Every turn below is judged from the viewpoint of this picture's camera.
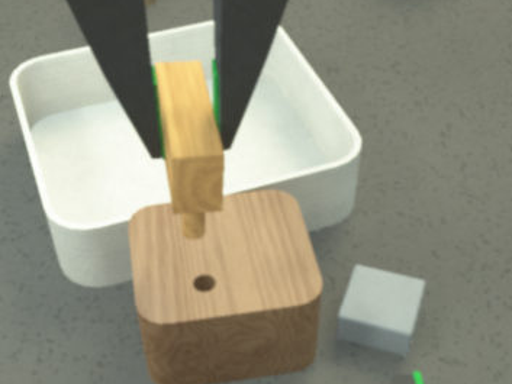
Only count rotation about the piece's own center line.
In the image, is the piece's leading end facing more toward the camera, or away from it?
Away
